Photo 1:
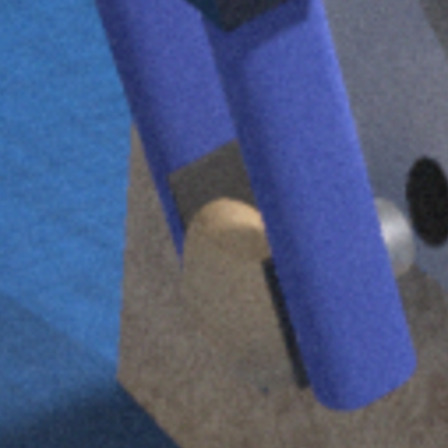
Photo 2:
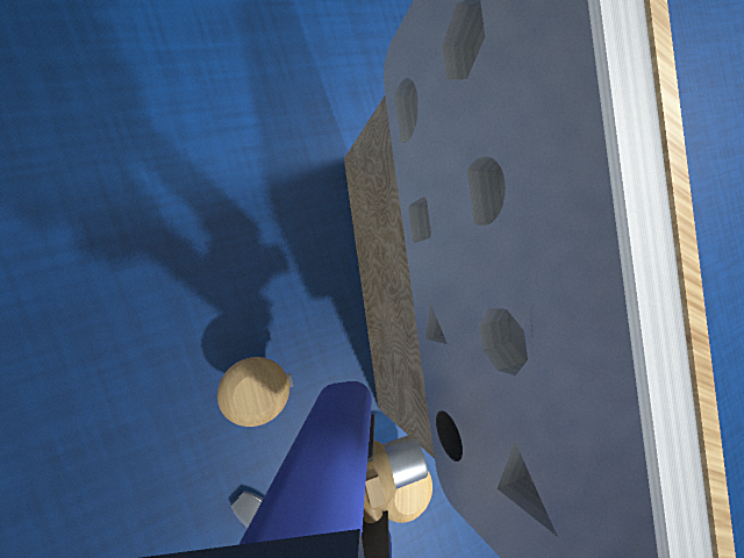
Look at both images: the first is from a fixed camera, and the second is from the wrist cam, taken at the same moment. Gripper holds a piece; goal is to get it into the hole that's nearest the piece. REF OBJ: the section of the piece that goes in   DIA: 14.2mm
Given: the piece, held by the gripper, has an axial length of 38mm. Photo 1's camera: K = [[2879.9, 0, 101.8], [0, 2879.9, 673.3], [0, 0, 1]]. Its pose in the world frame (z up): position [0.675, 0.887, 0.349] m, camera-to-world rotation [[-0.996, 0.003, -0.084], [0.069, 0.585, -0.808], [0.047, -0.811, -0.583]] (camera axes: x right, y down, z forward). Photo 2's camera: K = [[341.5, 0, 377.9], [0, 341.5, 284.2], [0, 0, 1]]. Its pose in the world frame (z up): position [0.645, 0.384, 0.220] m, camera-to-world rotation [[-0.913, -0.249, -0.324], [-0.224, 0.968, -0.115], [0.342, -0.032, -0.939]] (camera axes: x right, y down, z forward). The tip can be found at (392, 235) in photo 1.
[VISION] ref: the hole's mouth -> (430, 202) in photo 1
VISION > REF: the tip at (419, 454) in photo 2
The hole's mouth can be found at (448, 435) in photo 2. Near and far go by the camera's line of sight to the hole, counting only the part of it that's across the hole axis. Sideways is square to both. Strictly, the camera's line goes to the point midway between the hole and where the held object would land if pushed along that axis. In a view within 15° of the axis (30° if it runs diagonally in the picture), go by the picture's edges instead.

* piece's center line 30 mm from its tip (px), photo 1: (255, 292)
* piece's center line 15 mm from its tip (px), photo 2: (378, 470)
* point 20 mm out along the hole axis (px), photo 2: (395, 452)
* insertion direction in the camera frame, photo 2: [0.93, -0.13, 0.34]
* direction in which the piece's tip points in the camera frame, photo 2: [0.95, -0.24, 0.20]
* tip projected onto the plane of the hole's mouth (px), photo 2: (446, 445)
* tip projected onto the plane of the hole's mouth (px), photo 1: (442, 225)

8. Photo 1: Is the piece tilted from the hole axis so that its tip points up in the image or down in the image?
up

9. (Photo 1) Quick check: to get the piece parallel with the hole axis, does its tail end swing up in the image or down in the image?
up

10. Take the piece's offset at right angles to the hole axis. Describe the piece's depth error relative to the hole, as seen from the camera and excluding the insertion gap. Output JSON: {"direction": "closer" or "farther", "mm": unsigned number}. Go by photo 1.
{"direction": "closer", "mm": 2.8}

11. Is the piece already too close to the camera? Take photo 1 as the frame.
Yes

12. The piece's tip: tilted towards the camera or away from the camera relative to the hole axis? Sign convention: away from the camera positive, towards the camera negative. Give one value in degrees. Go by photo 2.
-10.2

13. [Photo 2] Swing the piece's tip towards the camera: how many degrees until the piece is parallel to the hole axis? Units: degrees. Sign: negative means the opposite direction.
-10.2
